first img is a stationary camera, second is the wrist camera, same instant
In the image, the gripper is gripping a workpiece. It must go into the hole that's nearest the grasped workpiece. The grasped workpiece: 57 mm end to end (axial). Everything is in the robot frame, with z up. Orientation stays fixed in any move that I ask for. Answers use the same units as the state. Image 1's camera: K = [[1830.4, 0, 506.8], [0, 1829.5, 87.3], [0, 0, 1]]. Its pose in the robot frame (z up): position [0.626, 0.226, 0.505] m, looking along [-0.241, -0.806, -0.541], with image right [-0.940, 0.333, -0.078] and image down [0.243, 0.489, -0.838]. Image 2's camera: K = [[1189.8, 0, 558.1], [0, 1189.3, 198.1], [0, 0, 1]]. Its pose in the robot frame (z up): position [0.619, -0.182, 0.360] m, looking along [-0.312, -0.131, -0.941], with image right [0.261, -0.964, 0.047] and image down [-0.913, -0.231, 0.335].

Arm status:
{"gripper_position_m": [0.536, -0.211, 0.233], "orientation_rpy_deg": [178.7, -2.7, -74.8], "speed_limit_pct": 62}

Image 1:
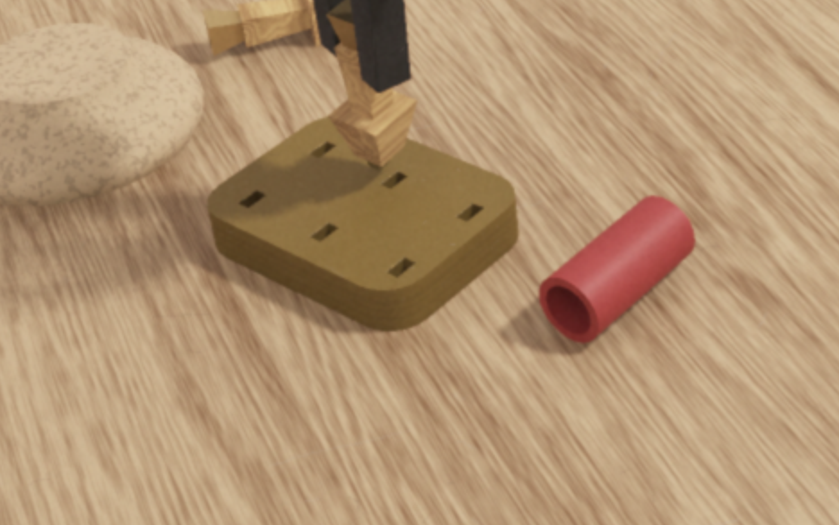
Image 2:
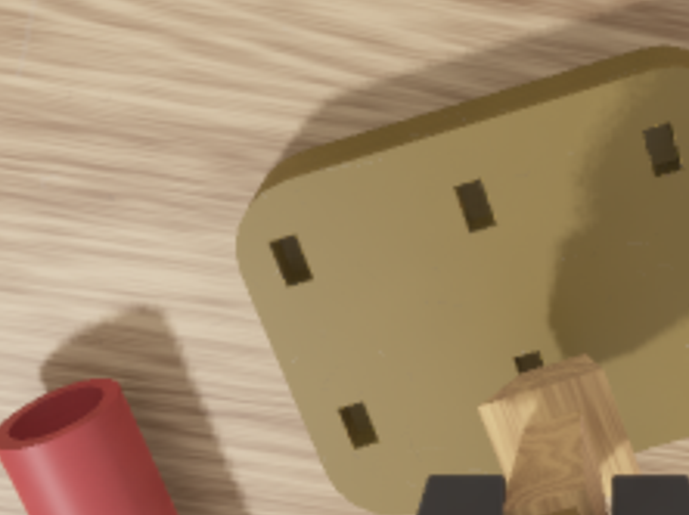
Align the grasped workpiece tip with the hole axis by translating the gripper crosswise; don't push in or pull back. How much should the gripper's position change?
[-0.002, 0.004, 0.000]
